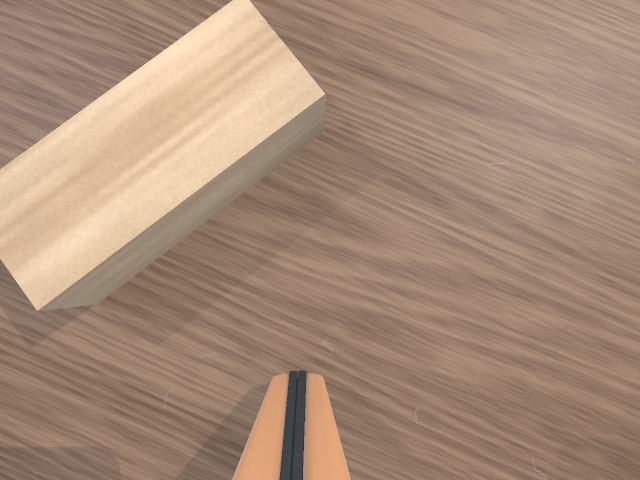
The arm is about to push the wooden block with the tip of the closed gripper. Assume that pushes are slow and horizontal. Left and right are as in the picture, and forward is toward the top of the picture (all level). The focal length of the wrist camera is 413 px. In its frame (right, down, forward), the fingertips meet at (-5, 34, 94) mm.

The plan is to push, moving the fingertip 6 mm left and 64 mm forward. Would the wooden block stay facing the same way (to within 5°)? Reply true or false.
false
